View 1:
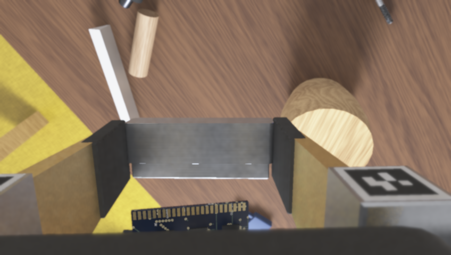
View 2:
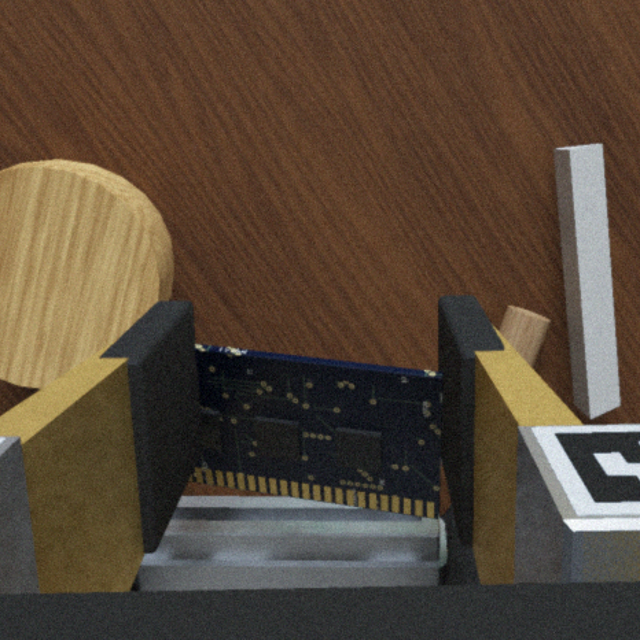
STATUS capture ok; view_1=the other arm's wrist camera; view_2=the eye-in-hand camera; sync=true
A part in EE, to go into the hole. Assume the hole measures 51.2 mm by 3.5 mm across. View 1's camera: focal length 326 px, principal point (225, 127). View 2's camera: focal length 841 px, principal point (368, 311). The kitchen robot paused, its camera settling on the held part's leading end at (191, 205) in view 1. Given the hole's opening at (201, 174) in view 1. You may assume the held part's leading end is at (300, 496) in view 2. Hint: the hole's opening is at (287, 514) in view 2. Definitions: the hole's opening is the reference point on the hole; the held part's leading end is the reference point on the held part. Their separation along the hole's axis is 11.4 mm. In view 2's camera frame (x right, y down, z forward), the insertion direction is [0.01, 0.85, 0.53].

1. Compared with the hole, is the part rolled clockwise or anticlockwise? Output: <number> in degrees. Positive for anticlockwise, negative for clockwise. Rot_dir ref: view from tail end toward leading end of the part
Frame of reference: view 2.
-12
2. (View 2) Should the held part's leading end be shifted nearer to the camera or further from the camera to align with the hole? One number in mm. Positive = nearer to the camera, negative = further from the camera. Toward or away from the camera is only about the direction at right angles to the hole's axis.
-7.3
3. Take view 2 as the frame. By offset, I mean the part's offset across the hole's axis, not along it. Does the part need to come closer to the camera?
No.
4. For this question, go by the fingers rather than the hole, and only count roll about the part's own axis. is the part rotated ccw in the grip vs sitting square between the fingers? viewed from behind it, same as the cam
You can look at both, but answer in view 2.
no
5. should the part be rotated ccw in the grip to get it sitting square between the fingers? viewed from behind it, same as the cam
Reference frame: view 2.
yes
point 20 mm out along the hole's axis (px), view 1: (202, 216)
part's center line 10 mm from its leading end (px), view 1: (191, 227)
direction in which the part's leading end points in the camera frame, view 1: [-0.02, -0.98, -0.20]
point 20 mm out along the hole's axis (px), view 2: (280, 433)
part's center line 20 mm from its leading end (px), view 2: (293, 407)
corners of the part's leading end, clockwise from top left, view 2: (176, 474), (436, 513), (435, 519), (172, 480)
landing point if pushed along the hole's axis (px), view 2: (304, 541)
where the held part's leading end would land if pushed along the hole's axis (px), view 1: (190, 179)
